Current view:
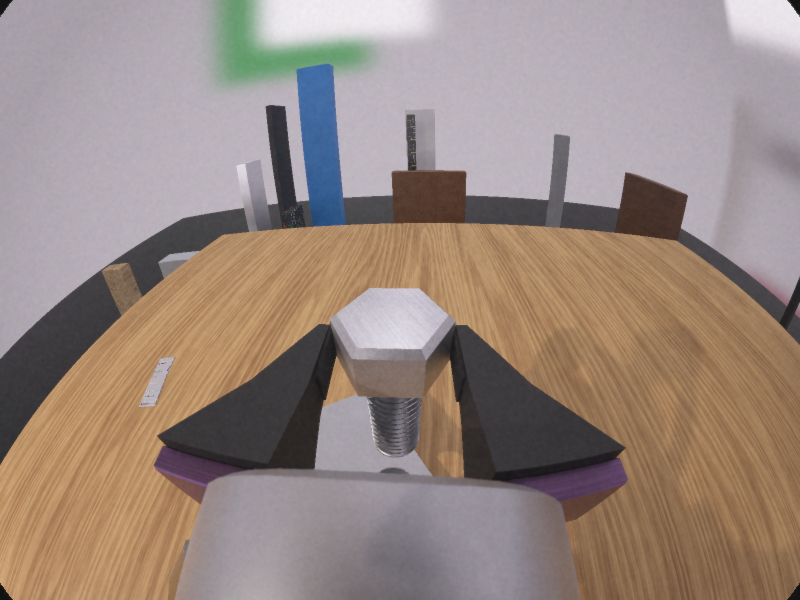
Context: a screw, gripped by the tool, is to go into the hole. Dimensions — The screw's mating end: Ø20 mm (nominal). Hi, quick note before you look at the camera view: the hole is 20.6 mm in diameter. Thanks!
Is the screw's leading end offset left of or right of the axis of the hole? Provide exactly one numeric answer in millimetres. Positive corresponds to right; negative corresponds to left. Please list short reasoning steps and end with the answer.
Leading end at (396, 438), hole at (393, 483)
Gap along the axis ≈ 34.4 mm
Pushed straight in, it lands at (399, 472)
Its miss has a component of 6.9 px right
Scale that way ≈ 1.96 px/mm
Offset = 6.9 / 1.96 = 3.5 mm
Answer: 3.5

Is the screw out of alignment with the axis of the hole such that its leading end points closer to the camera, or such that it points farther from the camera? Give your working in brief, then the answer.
Leading end at (396, 438)
50 mm back along its center line: (393, 359)
If it were straight, that would be at (388, 354)
The difference has a component of 5.0 px closer to the camera
At about 2.13 px/mm, that's 5.0 / 2.13 = 2.3 mm
Its top leans asin(2.3 / 50) = 3° that way, so its leading end points farther from the camera
Answer: Farther

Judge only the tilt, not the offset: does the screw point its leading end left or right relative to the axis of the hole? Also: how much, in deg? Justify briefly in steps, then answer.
Leading end at (396, 438)
50 mm back along its center line: (393, 359)
If it were straight, that would be at (388, 354)
The difference has a component of 3.8 px right
At about 3.17 px/mm, that's 3.8 / 3.17 = 1.2 mm
Its top leans asin(1.2 / 50) = 1° that way, so its leading end points left
Answer: Left, 1 degree

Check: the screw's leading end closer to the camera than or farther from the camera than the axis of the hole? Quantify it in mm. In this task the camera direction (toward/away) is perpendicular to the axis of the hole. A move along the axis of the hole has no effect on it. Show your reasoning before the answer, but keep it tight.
Leading end at (396, 438), hole at (393, 483)
Gap along the axis ≈ 34.4 mm
Pushed straight in, it lands at (399, 472)
Its miss has a component of 10.8 px farther from the camera
Scale that way ≈ 1.68 px/mm
Offset = 10.8 / 1.68 = 6.4 mm
Answer: Farther, 6.4 mm

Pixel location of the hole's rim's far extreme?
(391, 466)

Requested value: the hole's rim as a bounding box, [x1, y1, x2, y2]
[373, 466, 413, 501]

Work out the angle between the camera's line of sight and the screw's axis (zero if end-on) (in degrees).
30 degrees

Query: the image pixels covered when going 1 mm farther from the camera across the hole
1.7

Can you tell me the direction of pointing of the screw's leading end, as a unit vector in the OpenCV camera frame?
[0.01, 0.83, 0.56]
